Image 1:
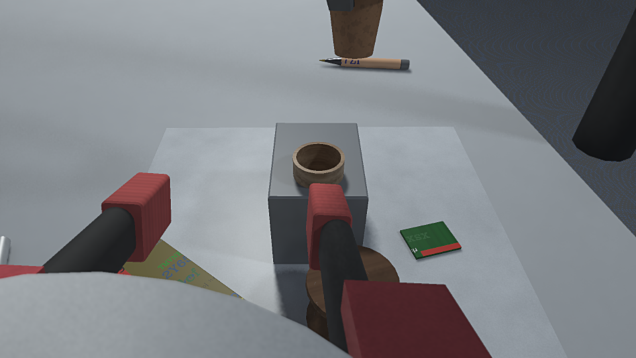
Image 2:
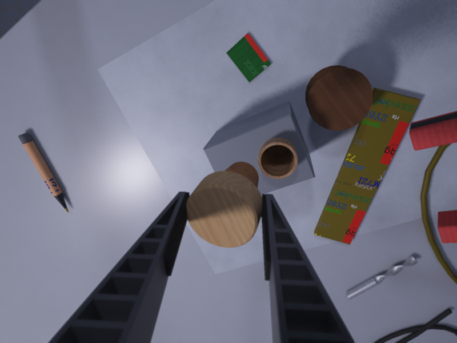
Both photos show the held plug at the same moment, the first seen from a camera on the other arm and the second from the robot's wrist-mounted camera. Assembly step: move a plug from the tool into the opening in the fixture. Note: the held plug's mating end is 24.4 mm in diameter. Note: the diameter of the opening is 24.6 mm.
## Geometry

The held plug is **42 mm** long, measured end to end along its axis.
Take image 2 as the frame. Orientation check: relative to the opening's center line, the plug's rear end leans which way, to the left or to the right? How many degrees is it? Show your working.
Tip at x=242, y=176
30 mm back along its center line: x=227, y=204
If it were straight, that would be at x=235, y=201
The difference has a component of 7.0 px to the left
At about 2.07 px/mm, that's 7.0 / 2.07 = 3.4 mm
Its rear end leans asin(3.4 / 30) = 7° that way, so its tip points to the right
Final answer: 7° left
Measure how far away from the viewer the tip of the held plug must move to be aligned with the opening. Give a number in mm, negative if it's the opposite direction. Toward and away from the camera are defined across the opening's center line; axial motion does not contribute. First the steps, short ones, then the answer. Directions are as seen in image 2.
Image 2: tip at x=242, y=176, opening at x=277, y=160
Image 1: tip at x=353, y=53, opening at x=318, y=156
Let g be the gap along the axis, d the offset away from image 2's camera, and s the offset to the right in image 2
s ≈ -20.3 mm
In image 2 it looks 9.5 mm out along the axis: 0.35 g + 0.93 d + 0.12 s = 9.5
In image 1 it looks 50.6 mm out along the axis: 0.8 g + 0.29 d - 0.53 s = 50.6
Solving: g = 52.3 mm, d = -6.8 mm
Final answer: 6.8
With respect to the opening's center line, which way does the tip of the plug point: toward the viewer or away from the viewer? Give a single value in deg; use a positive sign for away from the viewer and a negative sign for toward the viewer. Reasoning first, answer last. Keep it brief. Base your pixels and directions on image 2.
Tip at x=242, y=176
30 mm back along its center line: x=227, y=204
If it were straight, that would be at x=235, y=201
The difference has a component of 4.5 px away from the viewer
At about 1.82 px/mm, that's 4.5 / 1.82 = 2.5 mm
Its rear end leans asin(2.5 / 30) = 5° that way, so its tip points toward the viewer
Final answer: -5
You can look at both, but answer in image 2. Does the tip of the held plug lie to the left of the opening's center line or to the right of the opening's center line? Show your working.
Tip at x=242, y=176, opening at x=277, y=160
Gap along the axis ≈ 52.6 mm
Pushed straight in, it lands at x=251, y=147
Its miss has a component of 28.0 px to the left
Scale that way ≈ 1.38 px/mm
Offset = 28.0 / 1.38 = 20.3 mm
Final answer: left
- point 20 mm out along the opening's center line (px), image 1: x=319, y=125
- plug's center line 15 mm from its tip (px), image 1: x=355, y=20
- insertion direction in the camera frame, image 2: [0.16, -0.38, 0.91]
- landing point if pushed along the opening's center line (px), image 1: x=346, y=142
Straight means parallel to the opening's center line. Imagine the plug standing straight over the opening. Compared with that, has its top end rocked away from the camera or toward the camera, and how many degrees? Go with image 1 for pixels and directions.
Away from the camera, 8 degrees.
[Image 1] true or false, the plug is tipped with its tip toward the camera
true
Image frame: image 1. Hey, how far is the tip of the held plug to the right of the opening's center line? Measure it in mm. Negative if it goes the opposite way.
15.3
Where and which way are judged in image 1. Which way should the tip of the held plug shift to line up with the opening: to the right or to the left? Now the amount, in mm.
15.3 mm left
